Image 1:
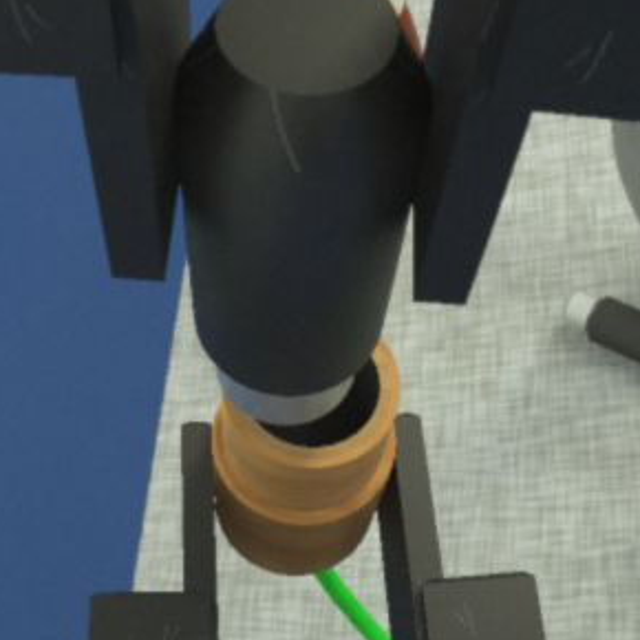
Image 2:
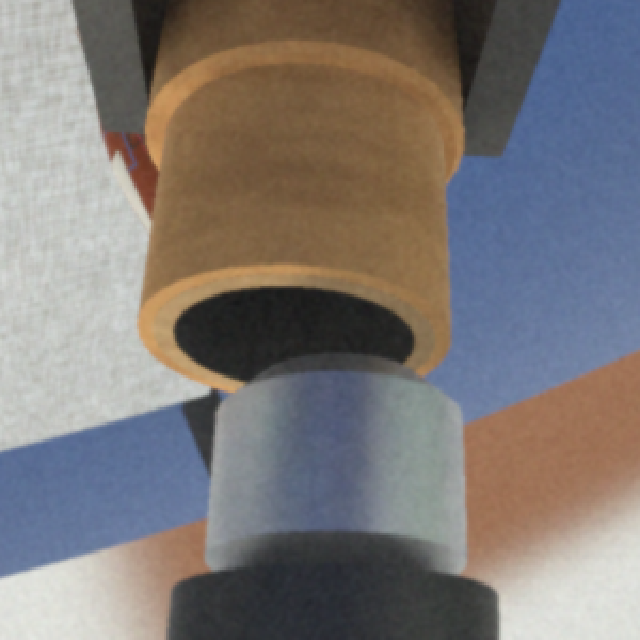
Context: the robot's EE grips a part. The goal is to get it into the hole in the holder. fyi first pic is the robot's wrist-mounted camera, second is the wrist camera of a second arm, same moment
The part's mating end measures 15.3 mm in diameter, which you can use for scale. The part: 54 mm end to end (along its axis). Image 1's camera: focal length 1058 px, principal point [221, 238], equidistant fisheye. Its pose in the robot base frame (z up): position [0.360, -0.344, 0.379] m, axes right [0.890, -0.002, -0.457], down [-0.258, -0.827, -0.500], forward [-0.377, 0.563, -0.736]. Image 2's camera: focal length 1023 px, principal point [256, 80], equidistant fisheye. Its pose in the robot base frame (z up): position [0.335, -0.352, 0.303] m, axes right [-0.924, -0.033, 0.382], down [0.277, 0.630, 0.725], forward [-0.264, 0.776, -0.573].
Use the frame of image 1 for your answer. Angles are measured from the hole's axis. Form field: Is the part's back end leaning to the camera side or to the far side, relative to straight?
The back end leans 2° to the camera side.
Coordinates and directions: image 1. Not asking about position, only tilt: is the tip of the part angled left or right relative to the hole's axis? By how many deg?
0°
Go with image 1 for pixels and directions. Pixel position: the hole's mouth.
[311, 383]
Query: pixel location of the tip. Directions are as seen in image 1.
[284, 368]
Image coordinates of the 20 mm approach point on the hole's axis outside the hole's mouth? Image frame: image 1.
[324, 293]
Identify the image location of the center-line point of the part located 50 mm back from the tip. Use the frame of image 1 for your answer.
[304, 67]
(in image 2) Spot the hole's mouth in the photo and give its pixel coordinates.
[293, 342]
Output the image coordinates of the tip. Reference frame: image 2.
[340, 390]
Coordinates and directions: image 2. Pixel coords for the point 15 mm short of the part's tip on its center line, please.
[333, 619]
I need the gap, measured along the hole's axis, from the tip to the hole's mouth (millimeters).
2.9 mm
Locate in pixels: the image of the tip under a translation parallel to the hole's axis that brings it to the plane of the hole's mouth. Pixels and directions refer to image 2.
[341, 349]
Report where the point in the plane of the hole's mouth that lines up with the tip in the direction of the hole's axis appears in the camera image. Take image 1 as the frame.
[283, 379]
